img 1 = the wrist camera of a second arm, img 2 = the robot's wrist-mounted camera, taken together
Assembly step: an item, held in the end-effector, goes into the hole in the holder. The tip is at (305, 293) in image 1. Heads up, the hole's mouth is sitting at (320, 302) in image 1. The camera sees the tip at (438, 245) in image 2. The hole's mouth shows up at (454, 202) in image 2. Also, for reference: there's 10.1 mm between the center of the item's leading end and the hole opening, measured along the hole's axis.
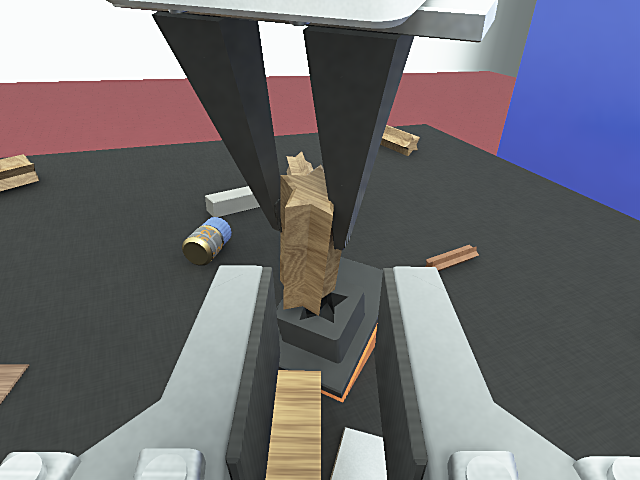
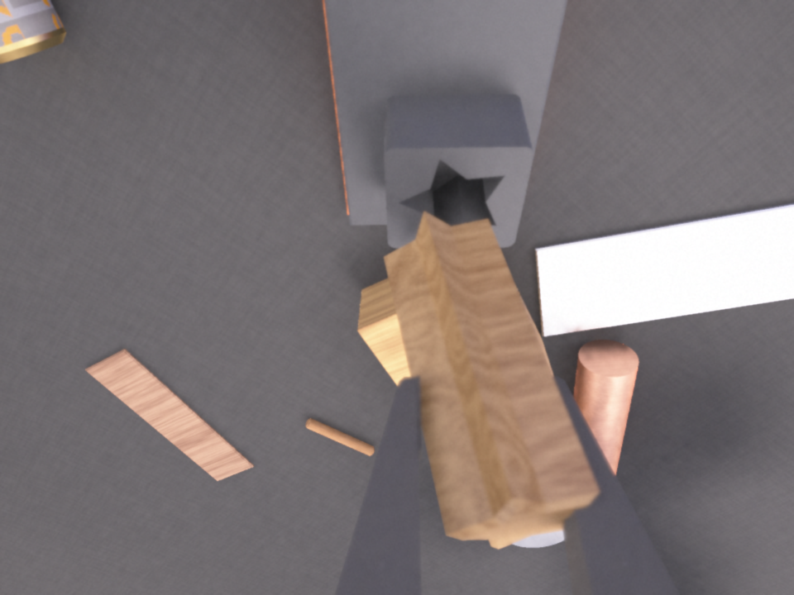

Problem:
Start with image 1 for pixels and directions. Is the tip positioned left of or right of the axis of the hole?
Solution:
left
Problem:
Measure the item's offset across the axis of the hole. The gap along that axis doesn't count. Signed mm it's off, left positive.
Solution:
6.1 mm
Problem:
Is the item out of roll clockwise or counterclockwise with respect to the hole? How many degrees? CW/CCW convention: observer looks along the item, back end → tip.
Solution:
0°
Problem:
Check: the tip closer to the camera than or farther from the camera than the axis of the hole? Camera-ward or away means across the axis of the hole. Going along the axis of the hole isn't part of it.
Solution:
closer
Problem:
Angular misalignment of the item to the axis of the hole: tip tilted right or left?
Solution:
left
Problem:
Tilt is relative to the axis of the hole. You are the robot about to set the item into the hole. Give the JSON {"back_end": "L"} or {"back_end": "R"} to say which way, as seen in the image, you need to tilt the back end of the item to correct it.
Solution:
{"back_end": "L"}
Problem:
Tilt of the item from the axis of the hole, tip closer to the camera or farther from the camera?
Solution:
farther
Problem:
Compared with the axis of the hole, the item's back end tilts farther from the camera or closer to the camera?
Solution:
closer
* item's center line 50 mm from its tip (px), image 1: (312, 219)
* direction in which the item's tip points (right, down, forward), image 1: [-0.09, 0.65, 0.75]
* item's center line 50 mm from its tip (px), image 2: (498, 435)
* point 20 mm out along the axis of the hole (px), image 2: (460, 263)
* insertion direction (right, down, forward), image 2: [0.00, -0.79, 0.62]
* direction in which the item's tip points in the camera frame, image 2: [-0.17, -0.76, 0.62]
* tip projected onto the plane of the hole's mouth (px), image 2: (437, 216)
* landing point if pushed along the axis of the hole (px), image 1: (308, 306)
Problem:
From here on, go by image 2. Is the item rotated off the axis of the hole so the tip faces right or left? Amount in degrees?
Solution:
left, 10°
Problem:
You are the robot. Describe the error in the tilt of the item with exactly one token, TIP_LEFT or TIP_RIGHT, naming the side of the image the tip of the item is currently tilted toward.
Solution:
TIP_LEFT
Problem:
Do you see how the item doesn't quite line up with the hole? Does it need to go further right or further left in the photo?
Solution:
It needs to go further right.
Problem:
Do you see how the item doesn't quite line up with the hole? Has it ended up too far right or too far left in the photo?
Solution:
It's ended up too far left.
